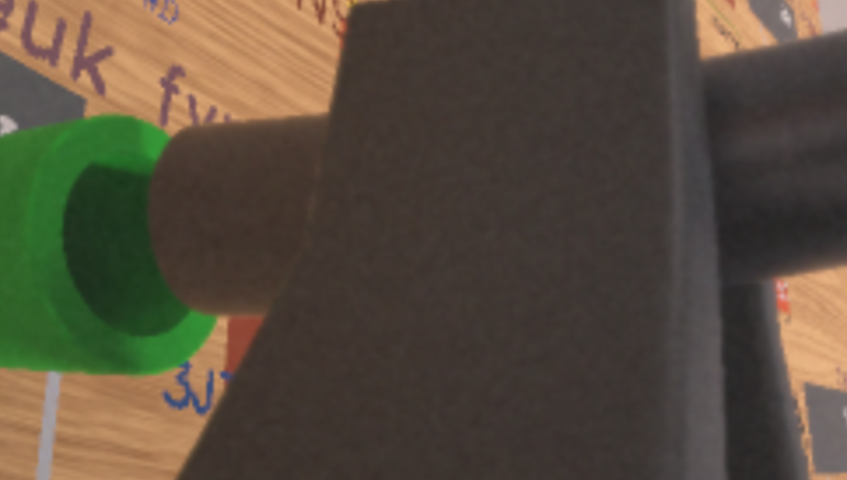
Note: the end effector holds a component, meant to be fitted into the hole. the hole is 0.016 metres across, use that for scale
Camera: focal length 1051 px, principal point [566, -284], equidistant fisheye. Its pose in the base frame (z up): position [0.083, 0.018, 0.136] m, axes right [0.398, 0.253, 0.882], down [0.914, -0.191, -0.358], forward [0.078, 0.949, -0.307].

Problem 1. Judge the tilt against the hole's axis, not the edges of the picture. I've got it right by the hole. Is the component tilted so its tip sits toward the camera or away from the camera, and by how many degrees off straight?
Tip toward the camera, 9°

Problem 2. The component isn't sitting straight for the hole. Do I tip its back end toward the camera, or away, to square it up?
Toward

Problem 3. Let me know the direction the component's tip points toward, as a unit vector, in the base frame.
[-0.15, -0.09, -0.99]

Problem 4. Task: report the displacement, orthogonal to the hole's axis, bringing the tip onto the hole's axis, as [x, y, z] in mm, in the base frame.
[0.8, -1.3, 0.0]

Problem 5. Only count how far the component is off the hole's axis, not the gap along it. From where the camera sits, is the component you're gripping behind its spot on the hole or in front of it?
Behind

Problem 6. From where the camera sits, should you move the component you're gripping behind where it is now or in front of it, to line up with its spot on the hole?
In front

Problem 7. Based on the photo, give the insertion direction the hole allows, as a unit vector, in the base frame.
[0.00, 0.00, -1.00]

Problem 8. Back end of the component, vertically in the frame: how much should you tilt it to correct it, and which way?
5°, up

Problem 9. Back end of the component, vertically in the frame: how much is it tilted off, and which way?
5°, down
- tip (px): [209, 219]
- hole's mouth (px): [137, 243]
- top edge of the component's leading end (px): [200, 124]
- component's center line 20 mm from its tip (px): [440, 207]
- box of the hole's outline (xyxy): [62, 151, 204, 337]
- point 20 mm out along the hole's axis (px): [320, 222]
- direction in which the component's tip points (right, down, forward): [-0.95, 0.24, 0.21]
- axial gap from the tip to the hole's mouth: 8 mm
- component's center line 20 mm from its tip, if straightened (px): [416, 187]
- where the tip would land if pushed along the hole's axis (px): [141, 227]
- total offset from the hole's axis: 1 mm
